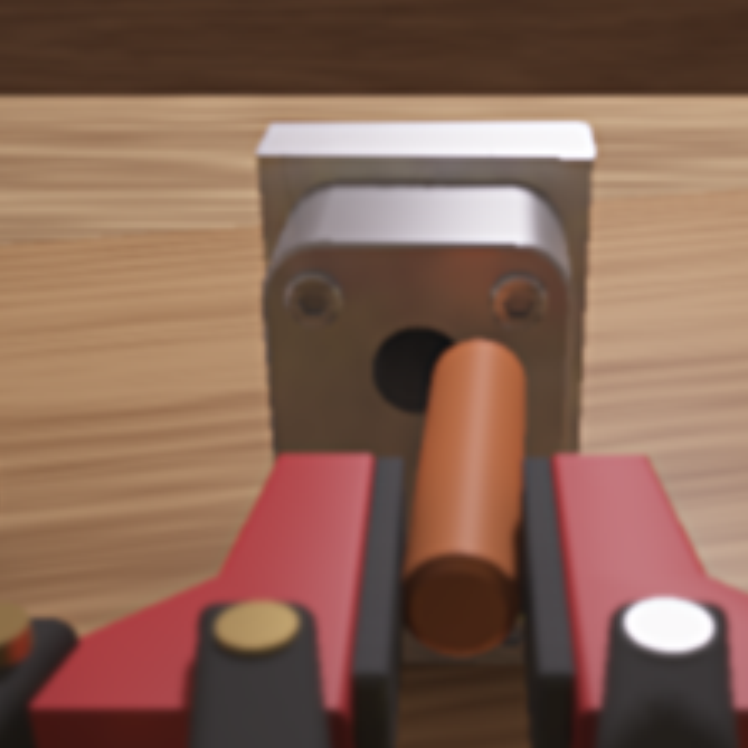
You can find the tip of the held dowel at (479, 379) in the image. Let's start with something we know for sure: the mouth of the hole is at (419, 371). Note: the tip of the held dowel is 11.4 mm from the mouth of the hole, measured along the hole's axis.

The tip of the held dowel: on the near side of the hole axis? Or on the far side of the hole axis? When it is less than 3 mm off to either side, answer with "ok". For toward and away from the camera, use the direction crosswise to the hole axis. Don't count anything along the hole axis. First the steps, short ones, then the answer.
Tip at (479, 379), hole at (419, 371)
Gap along the axis ≈ 11.4 mm
Pushed straight in, it lands at (480, 333)
Its miss has a component of 42.3 px to the near side
Scale that way ≈ 9.22 px/mm
Offset = 42.3 / 9.22 = 4.6 mm
Final answer: Near side
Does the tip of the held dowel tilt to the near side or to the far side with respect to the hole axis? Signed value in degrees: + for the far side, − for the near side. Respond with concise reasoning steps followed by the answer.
If it were straight, the held dowel would be seen about 24° from end-on
It's seen about 24° from end-on
Its rear end leans 24 - 24 = 0°
Final answer: 0
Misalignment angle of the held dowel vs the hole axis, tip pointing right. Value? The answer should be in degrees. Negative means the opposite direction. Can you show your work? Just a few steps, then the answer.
Tip at (479, 379)
30 mm back along its center line: (464, 540)
If it were straight, that would be at (475, 543)
The difference has a component of 11.0 px left
At about 13.35 px/mm, that's 11.0 / 13.35 = 0.8 mm
Its rear end leans asin(0.8 / 30) = 2° that way, so its tip points right
Final answer: 2
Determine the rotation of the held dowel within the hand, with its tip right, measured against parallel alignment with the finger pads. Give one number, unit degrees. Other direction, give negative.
3
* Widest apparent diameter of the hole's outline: 96 px
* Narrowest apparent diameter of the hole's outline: 88 px
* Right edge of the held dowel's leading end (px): (514, 382)
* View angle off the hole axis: 24°
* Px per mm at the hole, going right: 9.8
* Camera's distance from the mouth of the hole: 14.4 cm
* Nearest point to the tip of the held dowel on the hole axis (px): (414, 419)
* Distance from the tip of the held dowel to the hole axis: 7.4 mm
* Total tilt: 2°
